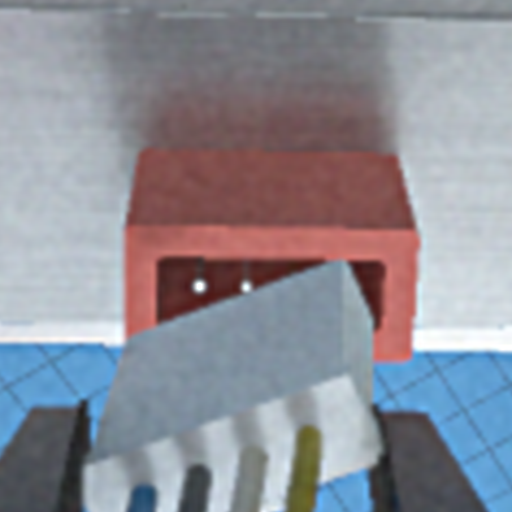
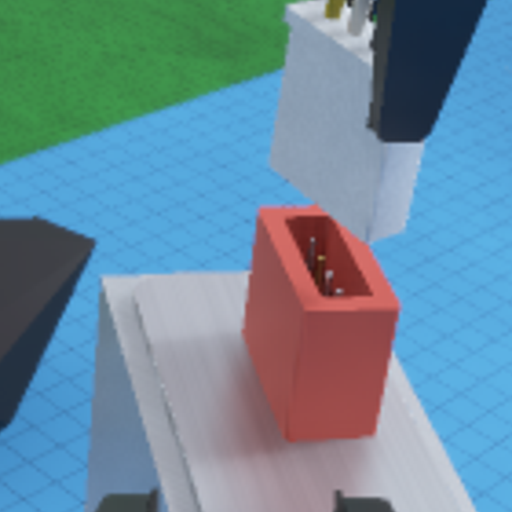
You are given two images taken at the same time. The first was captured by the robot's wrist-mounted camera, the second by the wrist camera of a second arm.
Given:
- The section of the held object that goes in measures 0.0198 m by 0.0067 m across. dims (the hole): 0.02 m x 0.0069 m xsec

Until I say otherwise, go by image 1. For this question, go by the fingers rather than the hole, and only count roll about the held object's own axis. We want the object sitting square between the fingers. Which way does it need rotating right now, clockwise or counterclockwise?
It needs rotating clockwise, by 24.6°.
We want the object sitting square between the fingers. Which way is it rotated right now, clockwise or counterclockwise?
Right now it's rotated counterclockwise, by 24.6°.
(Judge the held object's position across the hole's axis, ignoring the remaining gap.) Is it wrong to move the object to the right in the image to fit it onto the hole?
No
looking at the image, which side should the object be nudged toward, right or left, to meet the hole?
right
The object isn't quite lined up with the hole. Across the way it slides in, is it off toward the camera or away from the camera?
toward
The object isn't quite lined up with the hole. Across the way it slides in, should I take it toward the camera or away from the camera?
away
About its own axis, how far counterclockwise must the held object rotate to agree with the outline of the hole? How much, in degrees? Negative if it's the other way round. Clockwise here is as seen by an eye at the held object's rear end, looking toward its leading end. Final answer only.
-24.6
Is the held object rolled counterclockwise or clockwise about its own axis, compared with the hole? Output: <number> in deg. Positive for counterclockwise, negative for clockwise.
24.6
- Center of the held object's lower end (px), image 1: (248, 331)
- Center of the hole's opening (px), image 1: (270, 294)
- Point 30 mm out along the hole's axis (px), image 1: (276, 466)
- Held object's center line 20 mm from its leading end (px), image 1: (228, 452)
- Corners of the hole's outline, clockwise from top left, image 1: (156, 256), (386, 260), (382, 332), (156, 328)
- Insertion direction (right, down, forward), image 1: [-0.02, -0.40, 0.92]
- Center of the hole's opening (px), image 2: (326, 255)
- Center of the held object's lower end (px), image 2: (334, 198)
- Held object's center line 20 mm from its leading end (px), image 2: (362, 56)
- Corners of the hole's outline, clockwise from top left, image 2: (282, 216), (331, 216), (374, 296), (321, 298)
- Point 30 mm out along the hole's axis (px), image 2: (361, 40)
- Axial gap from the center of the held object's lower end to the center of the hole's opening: 9.5 mm
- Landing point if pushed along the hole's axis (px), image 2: (324, 263)
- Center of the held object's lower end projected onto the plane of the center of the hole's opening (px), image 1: (248, 284)
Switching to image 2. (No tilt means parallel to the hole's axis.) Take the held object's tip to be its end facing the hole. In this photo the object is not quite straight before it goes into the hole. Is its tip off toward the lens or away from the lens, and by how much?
Away from the lens, 3.8°
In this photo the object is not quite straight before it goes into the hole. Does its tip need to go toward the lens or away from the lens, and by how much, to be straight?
Toward the lens, 3.8°
